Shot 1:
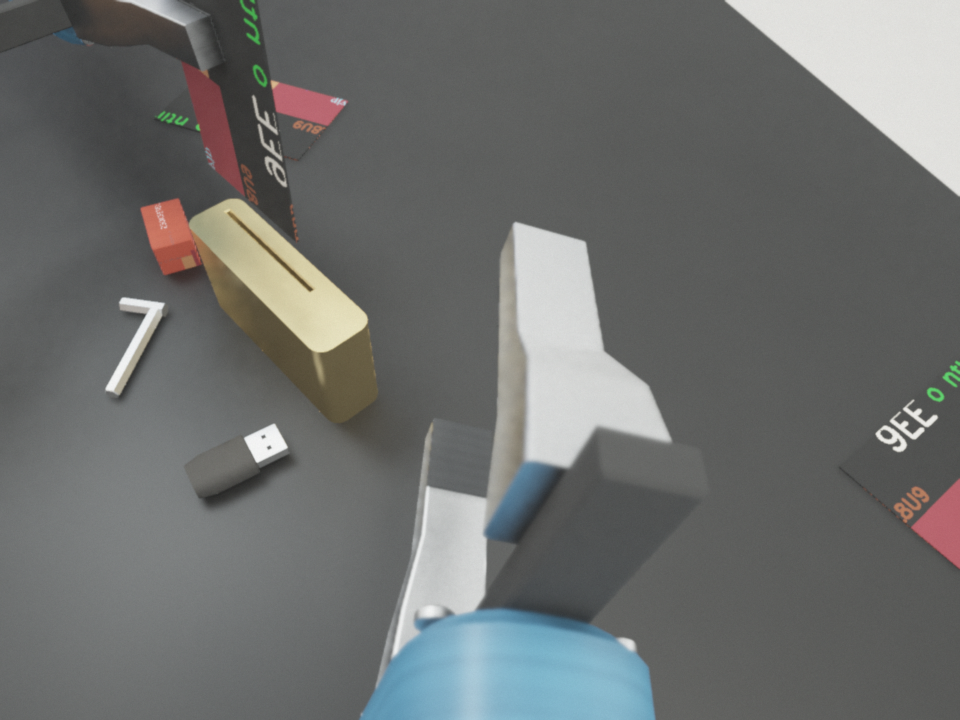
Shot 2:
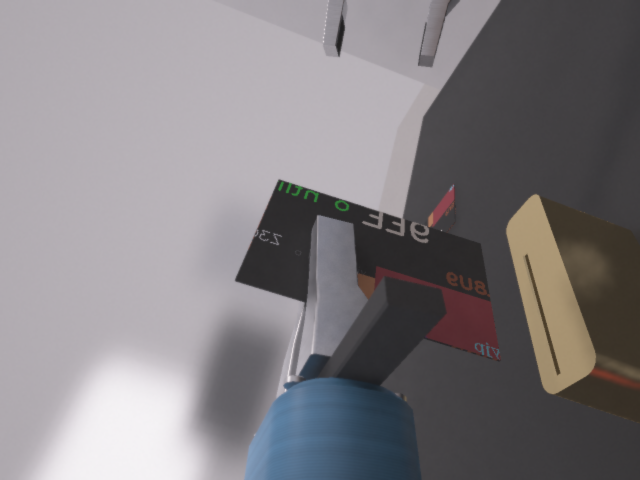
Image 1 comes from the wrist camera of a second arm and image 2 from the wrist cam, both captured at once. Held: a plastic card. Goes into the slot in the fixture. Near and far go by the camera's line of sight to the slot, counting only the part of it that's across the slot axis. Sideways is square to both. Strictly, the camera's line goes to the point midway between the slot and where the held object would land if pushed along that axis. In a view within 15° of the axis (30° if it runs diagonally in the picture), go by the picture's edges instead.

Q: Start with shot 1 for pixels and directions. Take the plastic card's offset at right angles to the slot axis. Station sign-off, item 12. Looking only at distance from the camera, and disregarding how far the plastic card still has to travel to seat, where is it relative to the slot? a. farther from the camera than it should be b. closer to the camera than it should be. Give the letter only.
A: a
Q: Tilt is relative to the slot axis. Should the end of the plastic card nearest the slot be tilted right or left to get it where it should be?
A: right
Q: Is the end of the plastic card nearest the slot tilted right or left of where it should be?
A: left
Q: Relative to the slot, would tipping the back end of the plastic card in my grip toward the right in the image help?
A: No
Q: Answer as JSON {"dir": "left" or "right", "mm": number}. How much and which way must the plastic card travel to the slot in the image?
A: {"dir": "right", "mm": 0.9}
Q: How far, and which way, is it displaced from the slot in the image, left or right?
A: 0.9 mm left
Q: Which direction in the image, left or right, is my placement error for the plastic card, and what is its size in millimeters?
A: Left, 0.9 mm
